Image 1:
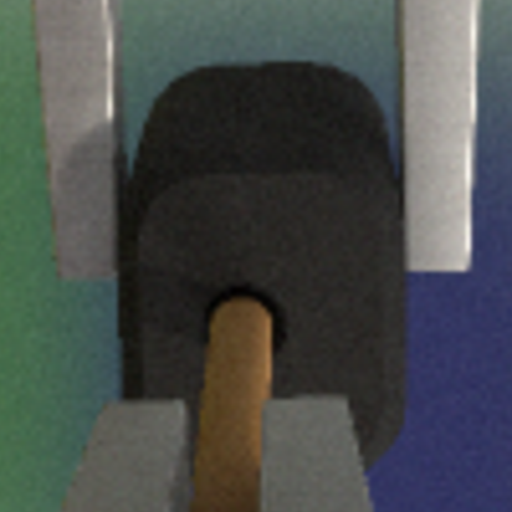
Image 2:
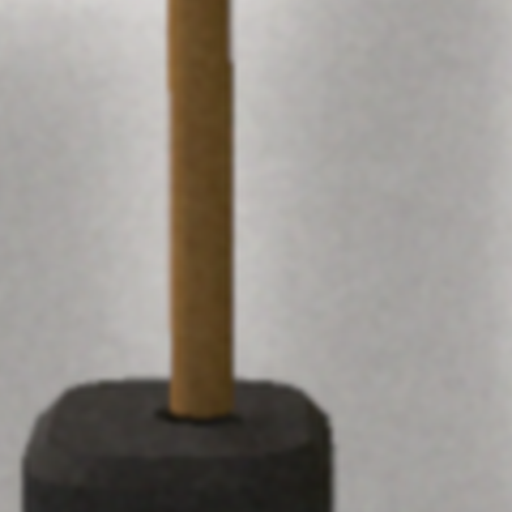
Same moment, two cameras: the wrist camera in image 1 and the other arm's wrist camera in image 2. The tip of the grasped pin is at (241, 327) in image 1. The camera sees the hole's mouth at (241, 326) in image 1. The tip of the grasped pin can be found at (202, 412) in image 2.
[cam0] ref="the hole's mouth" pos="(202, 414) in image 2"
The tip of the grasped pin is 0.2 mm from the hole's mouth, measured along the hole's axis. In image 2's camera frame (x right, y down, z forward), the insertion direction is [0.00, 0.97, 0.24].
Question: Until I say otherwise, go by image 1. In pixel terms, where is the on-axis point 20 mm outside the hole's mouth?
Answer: (236, 397)

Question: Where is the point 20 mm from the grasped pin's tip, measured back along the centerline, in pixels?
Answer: (236, 397)

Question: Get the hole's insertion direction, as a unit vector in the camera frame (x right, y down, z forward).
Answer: [0.03, -0.24, 0.97]

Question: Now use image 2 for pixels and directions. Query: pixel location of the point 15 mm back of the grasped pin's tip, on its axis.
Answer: (201, 207)

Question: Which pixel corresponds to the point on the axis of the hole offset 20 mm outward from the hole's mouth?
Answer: (200, 138)

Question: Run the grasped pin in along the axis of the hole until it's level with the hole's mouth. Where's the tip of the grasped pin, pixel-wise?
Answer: (202, 414)

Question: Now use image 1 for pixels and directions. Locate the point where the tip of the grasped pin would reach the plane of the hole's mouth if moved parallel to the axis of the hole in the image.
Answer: (241, 326)

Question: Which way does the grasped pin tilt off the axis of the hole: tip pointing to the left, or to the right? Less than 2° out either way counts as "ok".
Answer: ok
